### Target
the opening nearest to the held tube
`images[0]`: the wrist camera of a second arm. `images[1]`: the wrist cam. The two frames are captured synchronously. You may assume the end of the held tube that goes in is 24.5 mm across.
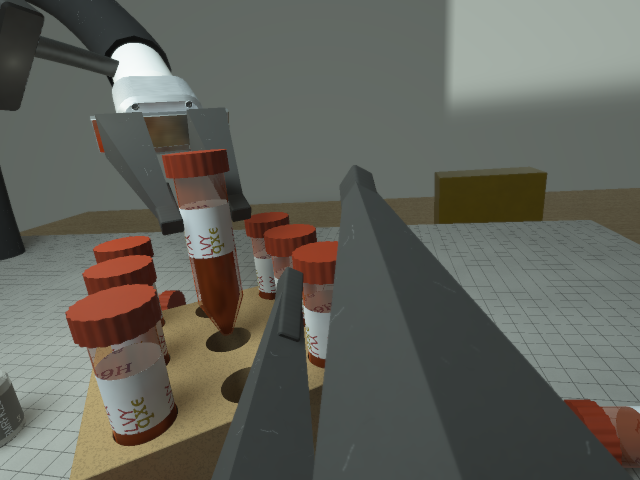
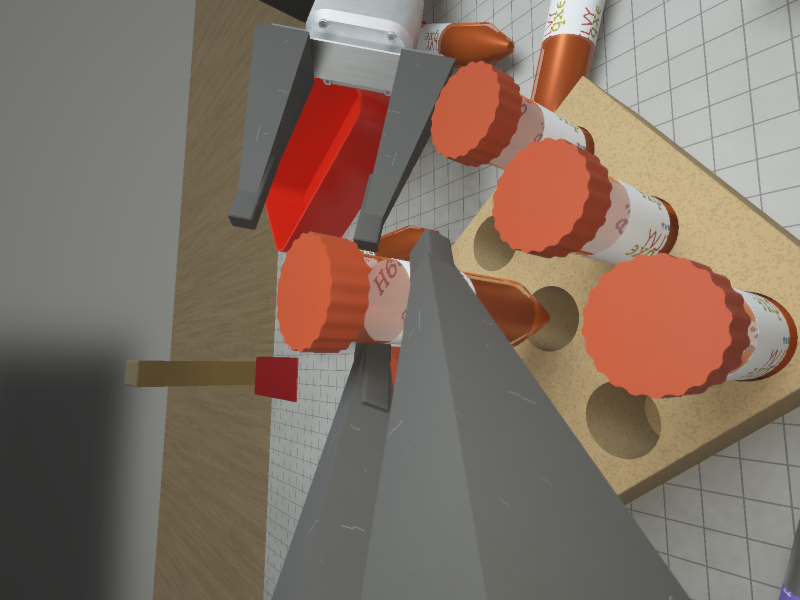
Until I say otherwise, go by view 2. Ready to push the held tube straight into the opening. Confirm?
Yes. It's lined up and straight, so slide it straight in.
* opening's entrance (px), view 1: (228, 339)
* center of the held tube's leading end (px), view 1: (227, 332)
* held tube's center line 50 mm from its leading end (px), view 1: (212, 251)
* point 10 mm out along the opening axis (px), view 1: (225, 323)
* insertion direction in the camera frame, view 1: [0.08, 0.95, 0.30]
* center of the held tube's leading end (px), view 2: (543, 318)
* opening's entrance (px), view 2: (549, 318)
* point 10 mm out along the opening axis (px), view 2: (533, 316)
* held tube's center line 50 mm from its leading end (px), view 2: (449, 307)
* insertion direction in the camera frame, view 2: [0.79, 0.09, 0.61]
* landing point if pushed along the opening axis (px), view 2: (549, 318)
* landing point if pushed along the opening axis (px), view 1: (228, 338)
